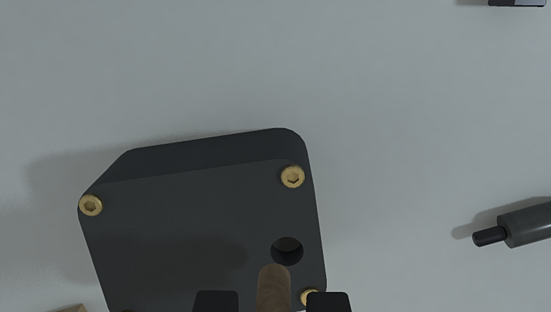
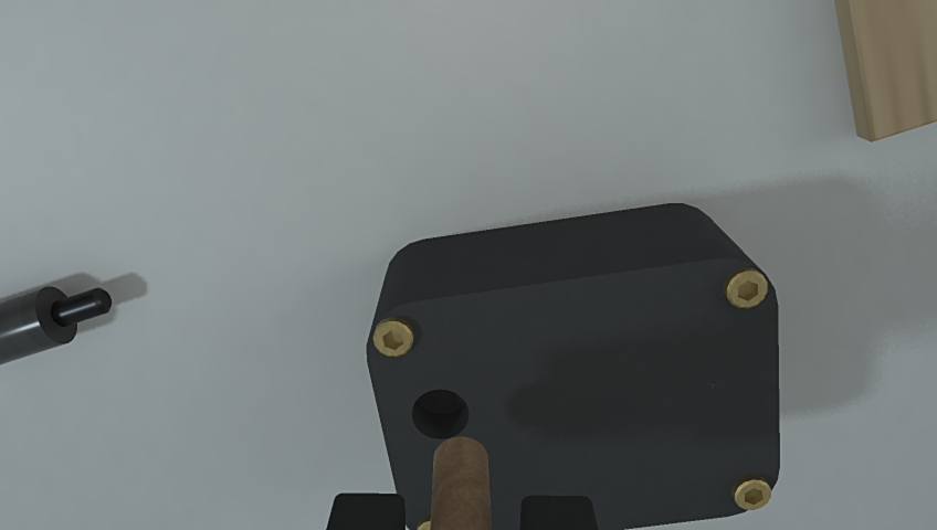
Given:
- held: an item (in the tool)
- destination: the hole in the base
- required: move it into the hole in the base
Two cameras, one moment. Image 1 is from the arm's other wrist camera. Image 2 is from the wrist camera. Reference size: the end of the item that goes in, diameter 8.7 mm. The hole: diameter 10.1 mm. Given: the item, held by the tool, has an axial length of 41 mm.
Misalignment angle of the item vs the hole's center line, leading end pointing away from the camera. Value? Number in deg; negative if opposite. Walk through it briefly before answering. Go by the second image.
If it were straight, the item would be seen about 35° from end-on
It's seen about 37° from end-on
Its tail end leans 37 - 35 = 2° farther from the camera, so its leading end points closer to the camera
Answer: -2
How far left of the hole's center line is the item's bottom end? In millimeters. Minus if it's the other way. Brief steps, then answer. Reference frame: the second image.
Leading end at (460, 459), hole at (440, 414)
Gap along the axis ≈ 13.2 mm
Pushed straight in, it lands at (461, 414)
Its miss has a component of 21.0 px right
Scale that way ≈ 5.72 px/mm
Offset = 21.0 / 5.72 = 3.7 mm
Answer: -3.7
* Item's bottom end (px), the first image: (274, 277)
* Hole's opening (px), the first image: (286, 251)
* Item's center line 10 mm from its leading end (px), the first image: (273, 299)
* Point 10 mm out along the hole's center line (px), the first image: (287, 270)
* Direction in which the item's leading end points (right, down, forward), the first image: [0.02, -0.29, 0.96]
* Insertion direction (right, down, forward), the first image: [0.01, -0.33, 0.94]
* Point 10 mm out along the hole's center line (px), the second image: (438, 447)
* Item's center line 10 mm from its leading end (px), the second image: (460, 501)
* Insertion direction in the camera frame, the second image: [0.00, -0.36, 0.93]
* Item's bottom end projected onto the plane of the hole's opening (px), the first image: (274, 251)
